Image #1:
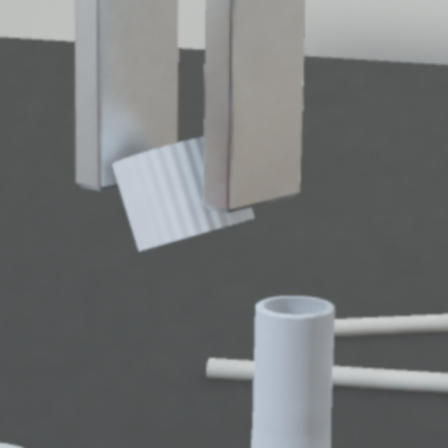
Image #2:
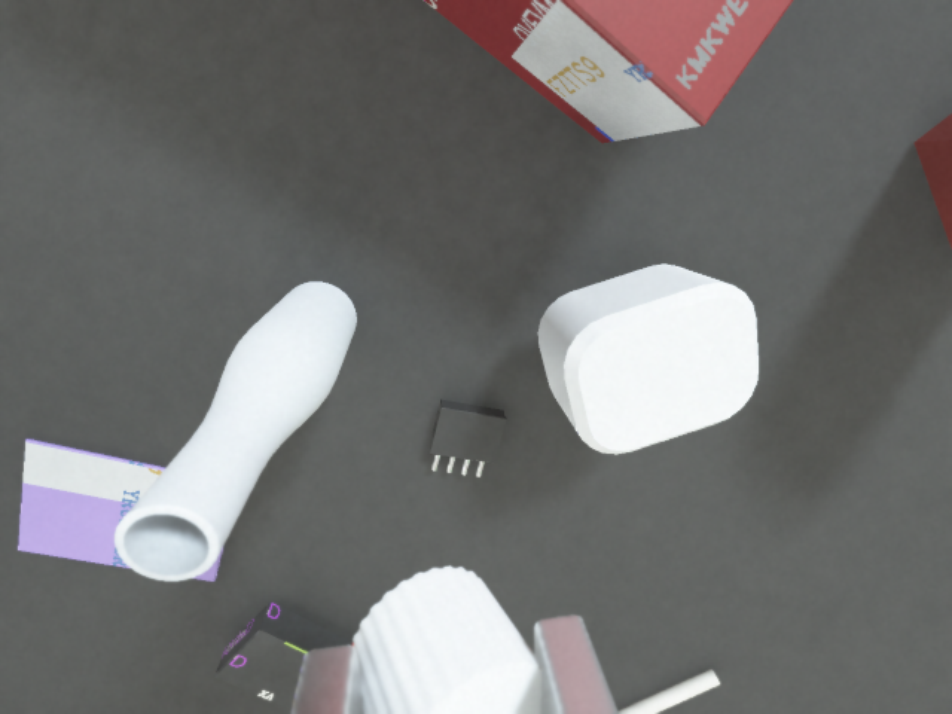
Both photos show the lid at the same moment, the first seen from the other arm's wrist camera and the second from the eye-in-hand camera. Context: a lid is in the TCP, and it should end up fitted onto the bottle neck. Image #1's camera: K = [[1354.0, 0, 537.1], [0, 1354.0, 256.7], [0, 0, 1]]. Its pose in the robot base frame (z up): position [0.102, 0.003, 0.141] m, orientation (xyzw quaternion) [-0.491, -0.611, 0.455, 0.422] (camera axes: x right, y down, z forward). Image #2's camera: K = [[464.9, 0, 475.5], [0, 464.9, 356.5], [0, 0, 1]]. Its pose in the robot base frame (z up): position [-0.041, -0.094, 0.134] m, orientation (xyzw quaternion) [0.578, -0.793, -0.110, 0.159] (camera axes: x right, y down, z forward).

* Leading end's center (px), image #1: (197, 234)
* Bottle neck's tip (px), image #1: (295, 305)
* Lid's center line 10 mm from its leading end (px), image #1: (178, 171)
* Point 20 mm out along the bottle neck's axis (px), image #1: (299, 160)
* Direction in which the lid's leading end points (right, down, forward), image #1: [0.27, 0.96, 0.08]
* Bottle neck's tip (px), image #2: (166, 545)
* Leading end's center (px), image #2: (423, 630)
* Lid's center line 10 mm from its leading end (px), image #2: (460, 706)
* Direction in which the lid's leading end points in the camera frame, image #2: [-0.48, -0.30, 0.83]
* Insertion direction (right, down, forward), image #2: [-0.12, -0.36, 0.93]
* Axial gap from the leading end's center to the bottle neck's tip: 3.4 mm
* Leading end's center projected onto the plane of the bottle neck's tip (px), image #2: (423, 606)
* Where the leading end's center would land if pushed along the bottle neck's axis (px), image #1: (197, 256)
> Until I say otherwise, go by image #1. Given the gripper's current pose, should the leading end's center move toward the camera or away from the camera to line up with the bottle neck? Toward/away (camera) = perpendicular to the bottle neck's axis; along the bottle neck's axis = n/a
Toward
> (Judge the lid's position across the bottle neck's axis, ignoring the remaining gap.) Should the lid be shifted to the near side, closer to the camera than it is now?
Yes
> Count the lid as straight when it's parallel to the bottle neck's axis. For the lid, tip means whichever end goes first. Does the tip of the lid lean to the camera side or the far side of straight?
It leans to the camera side, by 12°.
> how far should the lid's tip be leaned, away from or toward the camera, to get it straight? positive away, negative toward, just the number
+12°
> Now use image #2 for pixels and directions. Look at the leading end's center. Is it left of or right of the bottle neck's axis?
Right
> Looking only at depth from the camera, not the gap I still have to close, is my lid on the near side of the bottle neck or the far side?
It's on the far side.
